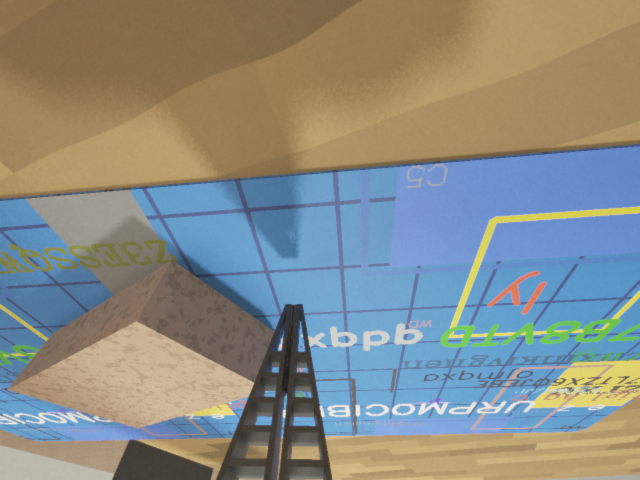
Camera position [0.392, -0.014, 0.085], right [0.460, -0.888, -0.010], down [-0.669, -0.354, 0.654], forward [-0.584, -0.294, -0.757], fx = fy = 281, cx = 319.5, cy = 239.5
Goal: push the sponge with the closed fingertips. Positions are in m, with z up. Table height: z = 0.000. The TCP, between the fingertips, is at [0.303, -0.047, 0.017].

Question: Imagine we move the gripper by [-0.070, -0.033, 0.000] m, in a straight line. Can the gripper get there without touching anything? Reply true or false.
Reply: true

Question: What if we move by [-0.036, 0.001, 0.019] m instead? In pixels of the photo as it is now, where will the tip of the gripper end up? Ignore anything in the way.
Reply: [255, 389]

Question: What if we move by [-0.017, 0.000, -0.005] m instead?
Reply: [279, 317]
